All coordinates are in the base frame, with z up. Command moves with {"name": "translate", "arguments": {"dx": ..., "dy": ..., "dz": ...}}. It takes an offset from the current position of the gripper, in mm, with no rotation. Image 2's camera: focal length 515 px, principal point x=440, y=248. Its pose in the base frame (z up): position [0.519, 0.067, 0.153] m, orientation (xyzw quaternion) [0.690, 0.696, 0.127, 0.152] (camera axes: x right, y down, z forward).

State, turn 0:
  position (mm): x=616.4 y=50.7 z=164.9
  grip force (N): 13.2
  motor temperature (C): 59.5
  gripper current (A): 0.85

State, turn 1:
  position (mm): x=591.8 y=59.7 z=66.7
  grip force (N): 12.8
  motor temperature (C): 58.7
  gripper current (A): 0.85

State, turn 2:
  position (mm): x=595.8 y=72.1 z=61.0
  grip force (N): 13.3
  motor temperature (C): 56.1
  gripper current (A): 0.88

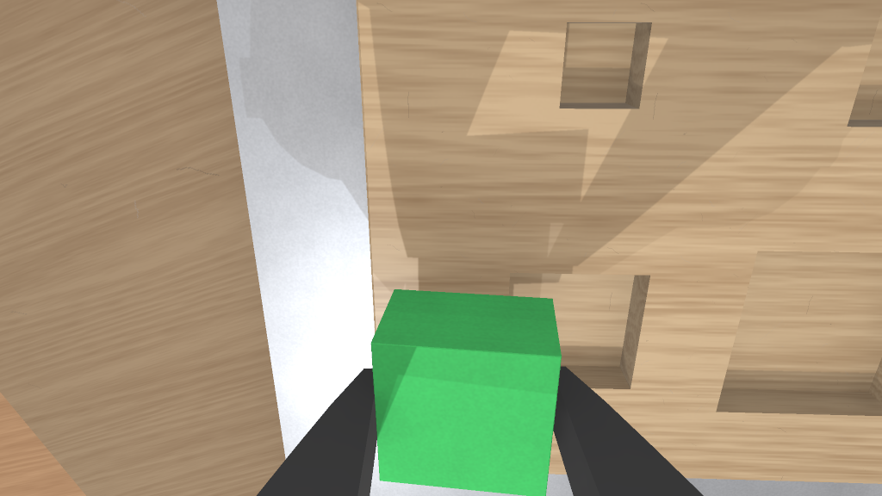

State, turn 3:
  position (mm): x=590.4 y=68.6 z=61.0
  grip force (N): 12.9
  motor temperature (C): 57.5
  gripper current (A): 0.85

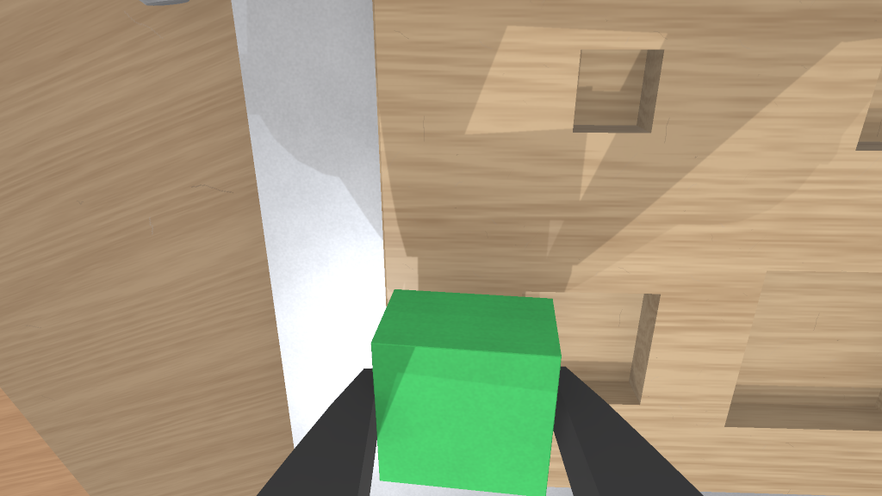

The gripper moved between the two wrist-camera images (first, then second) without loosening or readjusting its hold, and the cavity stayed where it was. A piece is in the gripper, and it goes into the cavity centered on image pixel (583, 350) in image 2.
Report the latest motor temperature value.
57.5 C
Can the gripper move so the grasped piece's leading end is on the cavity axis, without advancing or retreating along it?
{"name": "translate", "arguments": {"dx": 10.7, "dy": 32.1, "dz": 0.0}}
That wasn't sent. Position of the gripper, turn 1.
x=591.8 y=59.7 z=66.7
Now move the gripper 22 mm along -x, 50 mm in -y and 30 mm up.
{"name": "translate", "arguments": {"dx": -22.0, "dy": -50.0, "dz": 30.0}}
